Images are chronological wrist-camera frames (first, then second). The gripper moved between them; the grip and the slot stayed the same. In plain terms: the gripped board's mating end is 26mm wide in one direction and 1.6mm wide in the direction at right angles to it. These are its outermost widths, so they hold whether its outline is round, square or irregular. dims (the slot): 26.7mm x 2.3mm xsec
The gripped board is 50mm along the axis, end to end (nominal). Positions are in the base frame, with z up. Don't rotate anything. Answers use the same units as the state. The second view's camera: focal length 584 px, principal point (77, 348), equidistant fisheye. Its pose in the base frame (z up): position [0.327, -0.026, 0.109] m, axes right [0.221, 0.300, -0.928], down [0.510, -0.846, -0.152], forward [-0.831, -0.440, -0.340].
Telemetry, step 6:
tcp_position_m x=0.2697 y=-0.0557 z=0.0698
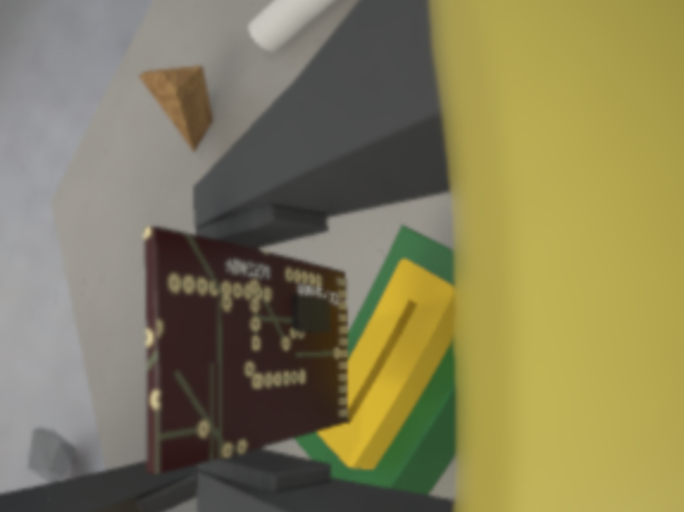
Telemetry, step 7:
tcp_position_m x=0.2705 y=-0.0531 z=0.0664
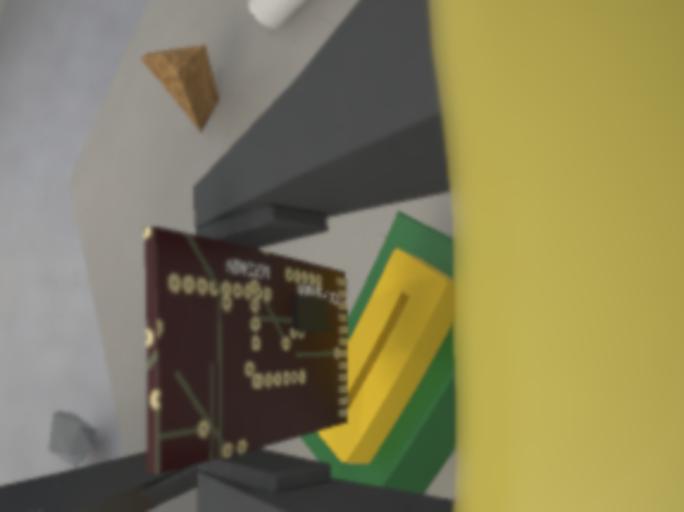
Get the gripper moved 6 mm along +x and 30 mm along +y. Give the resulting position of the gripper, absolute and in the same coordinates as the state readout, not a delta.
x=0.2765 y=-0.0231 z=0.0664
